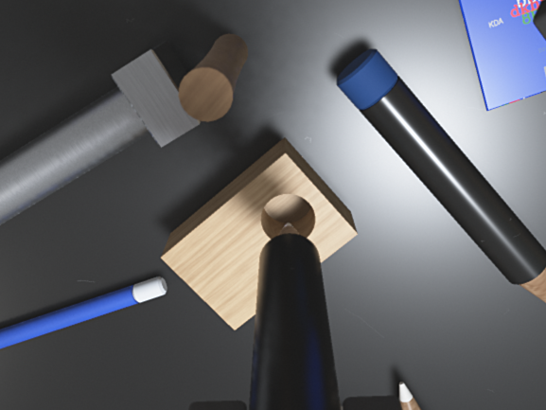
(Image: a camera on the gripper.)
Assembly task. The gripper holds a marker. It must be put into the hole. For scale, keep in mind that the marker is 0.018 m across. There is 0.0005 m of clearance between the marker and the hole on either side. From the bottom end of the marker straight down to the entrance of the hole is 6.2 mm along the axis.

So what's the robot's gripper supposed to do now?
It's lined up and straight, so guide it straight in.
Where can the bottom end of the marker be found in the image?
[288, 225]
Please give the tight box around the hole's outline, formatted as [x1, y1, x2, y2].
[260, 193, 315, 244]
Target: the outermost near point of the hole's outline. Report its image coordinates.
[287, 193]
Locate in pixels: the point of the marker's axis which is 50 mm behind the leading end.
[290, 294]
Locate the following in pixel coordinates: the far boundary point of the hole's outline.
[289, 244]
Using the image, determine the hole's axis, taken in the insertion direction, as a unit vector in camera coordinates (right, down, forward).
[-0.02, -0.33, 0.94]
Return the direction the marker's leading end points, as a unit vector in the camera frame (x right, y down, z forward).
[-0.02, -0.33, 0.95]
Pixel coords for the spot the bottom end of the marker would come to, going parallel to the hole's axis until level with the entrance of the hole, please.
[288, 218]
